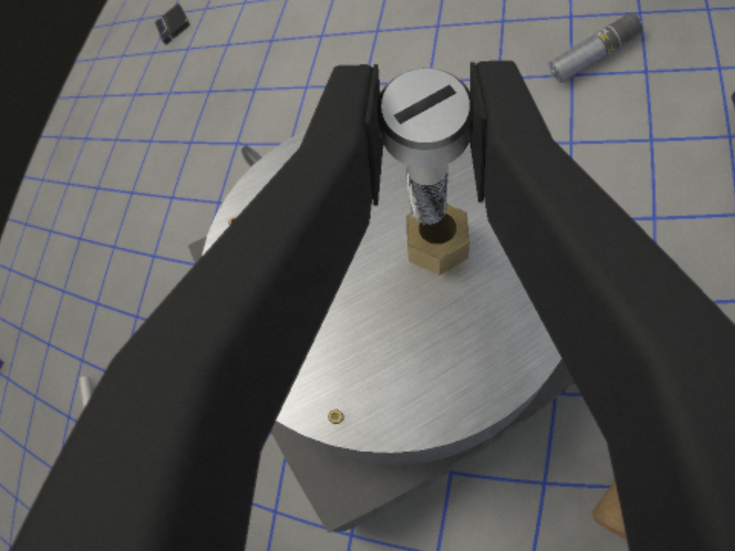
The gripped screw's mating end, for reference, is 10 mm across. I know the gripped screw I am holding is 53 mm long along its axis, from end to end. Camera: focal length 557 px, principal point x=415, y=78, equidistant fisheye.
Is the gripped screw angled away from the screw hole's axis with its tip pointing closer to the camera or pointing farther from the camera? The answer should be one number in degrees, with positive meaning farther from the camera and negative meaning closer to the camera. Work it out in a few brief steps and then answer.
Tip at x=428, y=208
50 mm back along its center line: x=425, y=112
If it were straight, that would be at x=424, y=79
The difference has a component of 30.5 px closer to the camera
At about 3.58 px/mm, that's 30.5 / 3.58 = 8.5 mm
Its tail end leans asin(8.5 / 50) = 10° that way, so its tip points farther from the camera
Answer: 10
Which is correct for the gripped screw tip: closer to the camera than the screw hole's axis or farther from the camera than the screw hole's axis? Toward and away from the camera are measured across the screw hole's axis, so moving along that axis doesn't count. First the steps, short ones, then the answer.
Tip at x=428, y=208, screw hole at x=437, y=227
Gap along the axis ≈ 6.9 mm
Pushed straight in, it lands at x=428, y=221
Its miss has a component of 6.5 px farther from the camera
Scale that way ≈ 3.01 px/mm
Offset = 6.5 / 3.01 = 2.2 mm
Answer: farther
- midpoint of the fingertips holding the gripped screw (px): x=425, y=102
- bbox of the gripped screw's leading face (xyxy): [410, 192, 445, 224]
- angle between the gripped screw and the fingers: 63°
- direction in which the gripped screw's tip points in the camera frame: [0.03, 0.58, 0.81]
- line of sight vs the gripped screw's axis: 22°
